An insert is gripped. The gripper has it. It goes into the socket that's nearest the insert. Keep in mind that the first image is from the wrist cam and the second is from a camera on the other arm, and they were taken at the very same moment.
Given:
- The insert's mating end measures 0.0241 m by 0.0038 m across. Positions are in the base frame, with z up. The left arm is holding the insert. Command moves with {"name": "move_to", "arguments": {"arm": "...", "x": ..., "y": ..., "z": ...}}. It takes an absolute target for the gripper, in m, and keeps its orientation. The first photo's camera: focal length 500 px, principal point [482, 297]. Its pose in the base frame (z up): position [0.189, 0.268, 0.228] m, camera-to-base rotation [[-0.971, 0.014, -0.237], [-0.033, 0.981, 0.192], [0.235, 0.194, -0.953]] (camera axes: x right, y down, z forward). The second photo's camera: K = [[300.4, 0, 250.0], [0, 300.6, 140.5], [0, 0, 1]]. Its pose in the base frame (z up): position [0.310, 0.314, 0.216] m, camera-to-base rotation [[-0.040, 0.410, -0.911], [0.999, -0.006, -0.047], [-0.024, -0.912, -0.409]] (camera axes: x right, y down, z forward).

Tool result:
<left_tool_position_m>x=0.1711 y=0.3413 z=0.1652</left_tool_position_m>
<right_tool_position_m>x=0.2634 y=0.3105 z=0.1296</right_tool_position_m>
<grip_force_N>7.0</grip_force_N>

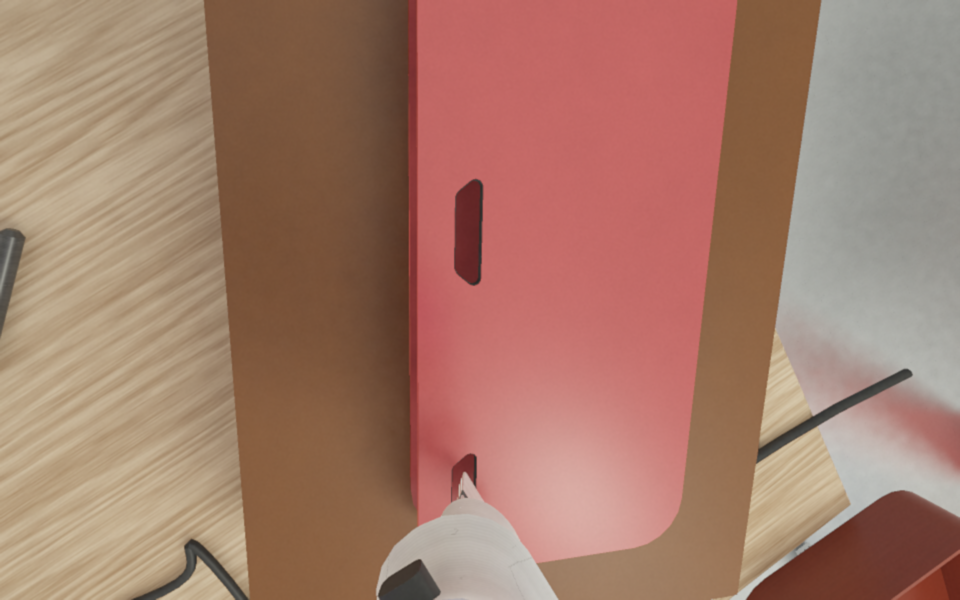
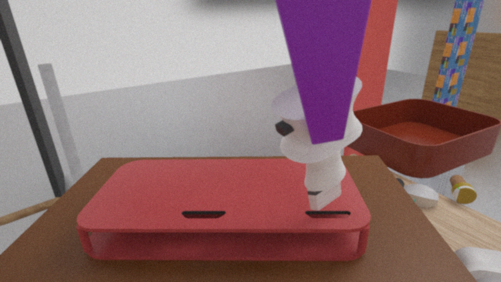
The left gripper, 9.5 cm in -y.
{"name": "move_to", "arguments": {"arm": "left", "x": 0.1711, "y": 0.2463, "z": 0.1652}}
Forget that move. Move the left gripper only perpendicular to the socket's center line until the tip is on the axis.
{"name": "move_to", "arguments": {"arm": "left", "x": 0.1748, "y": 0.3415, "z": 0.1652}}
